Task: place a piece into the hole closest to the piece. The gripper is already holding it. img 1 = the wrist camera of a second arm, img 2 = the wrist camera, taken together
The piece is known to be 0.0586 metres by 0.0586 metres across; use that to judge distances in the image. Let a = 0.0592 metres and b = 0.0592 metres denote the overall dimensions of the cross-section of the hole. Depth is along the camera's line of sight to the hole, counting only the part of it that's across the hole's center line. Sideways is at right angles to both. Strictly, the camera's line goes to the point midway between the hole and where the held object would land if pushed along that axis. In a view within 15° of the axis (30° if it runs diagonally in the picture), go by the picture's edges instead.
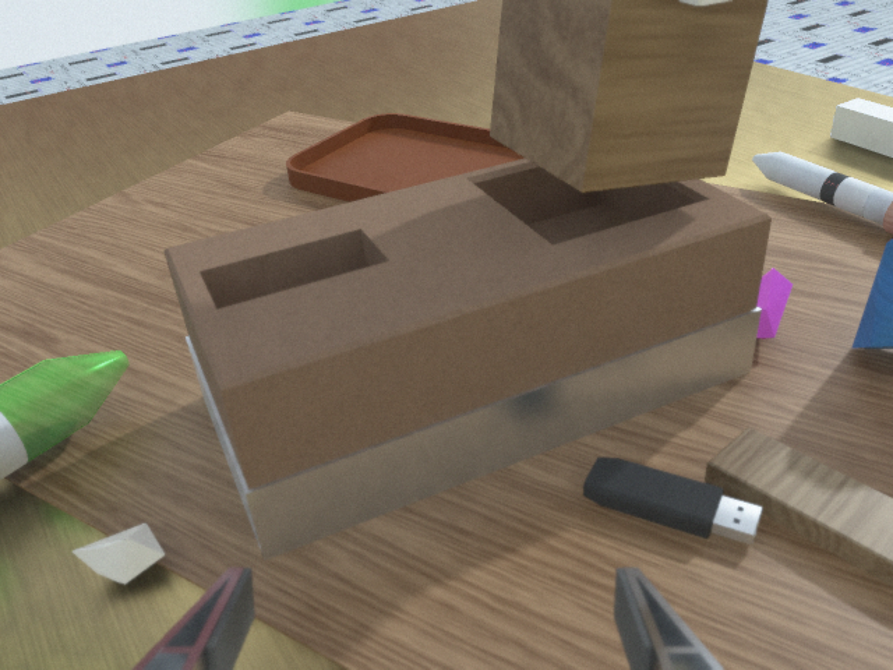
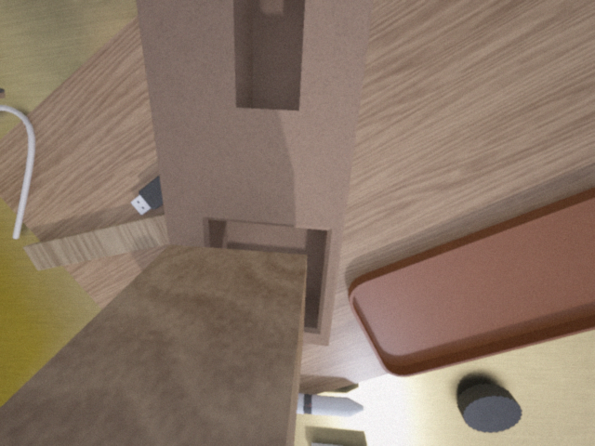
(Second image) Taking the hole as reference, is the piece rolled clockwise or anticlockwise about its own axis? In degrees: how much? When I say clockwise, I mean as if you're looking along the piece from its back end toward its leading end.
1.2° anticlockwise
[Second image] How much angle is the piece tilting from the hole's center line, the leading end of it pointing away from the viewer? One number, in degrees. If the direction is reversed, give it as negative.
-8.0
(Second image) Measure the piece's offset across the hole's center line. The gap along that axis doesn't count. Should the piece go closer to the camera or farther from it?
Closer
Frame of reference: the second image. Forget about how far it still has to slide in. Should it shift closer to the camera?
Yes
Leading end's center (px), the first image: [603, 156]
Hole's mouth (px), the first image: [582, 188]
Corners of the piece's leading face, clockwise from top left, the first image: [489, 137], [620, 126], [725, 176], [581, 193]
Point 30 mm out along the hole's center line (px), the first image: [584, 106]
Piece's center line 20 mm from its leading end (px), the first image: [613, 98]
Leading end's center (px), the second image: [243, 300]
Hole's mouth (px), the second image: [265, 279]
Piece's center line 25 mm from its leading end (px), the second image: [223, 349]
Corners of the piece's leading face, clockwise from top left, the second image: [170, 243], [307, 254], [302, 346], [195, 334]
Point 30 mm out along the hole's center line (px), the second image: [248, 320]
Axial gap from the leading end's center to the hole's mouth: 13.8 mm
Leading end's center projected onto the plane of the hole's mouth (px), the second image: [251, 283]
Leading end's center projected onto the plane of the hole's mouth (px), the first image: [601, 192]
